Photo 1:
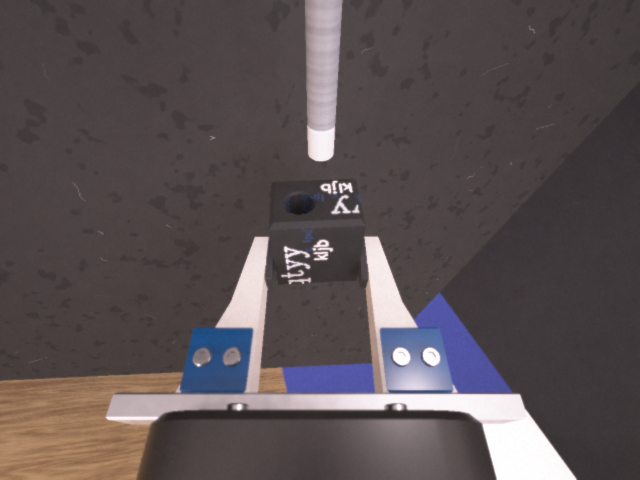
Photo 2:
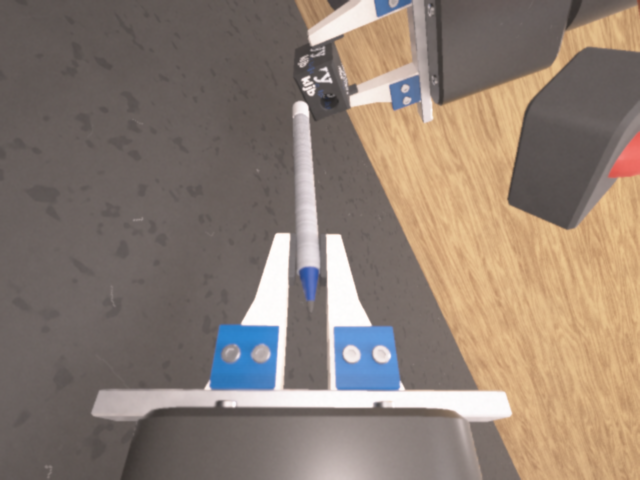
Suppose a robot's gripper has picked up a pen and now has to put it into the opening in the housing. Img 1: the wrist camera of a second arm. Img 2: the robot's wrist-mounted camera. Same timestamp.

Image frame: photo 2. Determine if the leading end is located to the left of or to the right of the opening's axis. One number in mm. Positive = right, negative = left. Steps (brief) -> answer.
Leading end at (300, 107), opening at (329, 102)
Gap along the axis ≈ 7.7 mm
Pushed straight in, it lands at (300, 99)
Its miss has a component of 28.4 px left
Scale that way ≈ 1.85 px/mm
Offset = 28.4 / 1.85 = 15.4 mm
Final answer: -15.4
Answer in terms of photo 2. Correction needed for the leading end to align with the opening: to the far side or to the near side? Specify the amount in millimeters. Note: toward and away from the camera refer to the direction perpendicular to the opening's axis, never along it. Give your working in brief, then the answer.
Photo 2: leading end at (300, 107), opening at (329, 102)
Photo 1: leading end at (320, 155), opening at (299, 202)
Let g be the gap along the axis, d the offset away from photo 2's camera, and s the offset to the right in photo 2
s ≈ -15.3 mm
In photo 2 it looks 1.7 mm out along the axis: 0.53 g + 0.85 d + 0.07 s = 1.7
In photo 1 it looks 7.8 mm across the axis (right is positive): -0.91 d - 0.41 s = 7.8
Solving: g = 7.9 mm, d = -1.7 mm
Final answer: 1.7 mm to the far side
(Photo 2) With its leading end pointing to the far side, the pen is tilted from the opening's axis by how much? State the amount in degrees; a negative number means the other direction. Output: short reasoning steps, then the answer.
If it were straight, the pen would be seen about 33° from end-on
It's seen about 31° from end-on
Its rear end leans 33 - 31 = 2° to the near side, so its leading end points to the far side
Final answer: +2
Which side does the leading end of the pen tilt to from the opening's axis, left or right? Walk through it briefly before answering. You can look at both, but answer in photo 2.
Leading end at (300, 107)
50 mm back along its center line: (303, 172)
If it were straight, that would be at (297, 175)
The difference has a component of 6.6 px right
At about 2.32 px/mm, that's 6.6 / 2.32 = 2.8 mm
Its rear end leans asin(2.8 / 50) = 3° that way, so its leading end points left
Final answer: Left
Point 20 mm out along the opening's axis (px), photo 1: (295, 146)
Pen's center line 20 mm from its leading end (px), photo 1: (321, 94)
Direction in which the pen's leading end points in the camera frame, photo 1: [-0.01, 0.60, 0.80]
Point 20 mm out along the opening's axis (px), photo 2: (330, 124)
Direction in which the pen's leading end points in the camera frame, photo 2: [-0.06, -0.80, 0.59]
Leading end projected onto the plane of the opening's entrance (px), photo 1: (320, 174)
